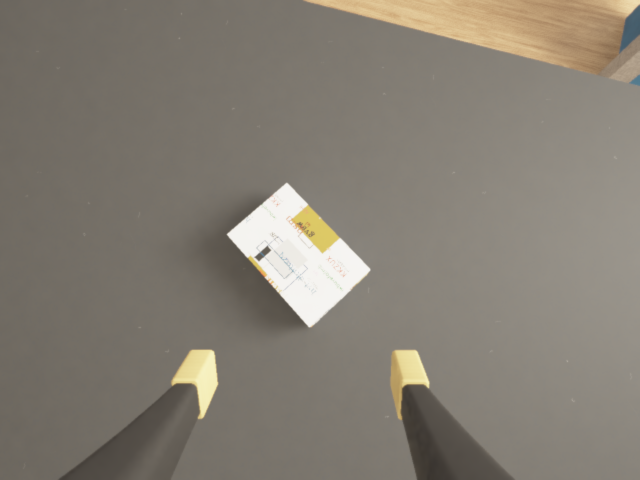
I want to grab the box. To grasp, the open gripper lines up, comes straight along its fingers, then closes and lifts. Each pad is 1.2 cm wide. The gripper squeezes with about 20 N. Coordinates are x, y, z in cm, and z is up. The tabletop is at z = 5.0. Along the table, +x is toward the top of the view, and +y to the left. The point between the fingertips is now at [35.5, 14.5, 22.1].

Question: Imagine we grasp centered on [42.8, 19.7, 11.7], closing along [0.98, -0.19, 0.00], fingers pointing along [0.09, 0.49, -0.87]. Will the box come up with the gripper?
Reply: No
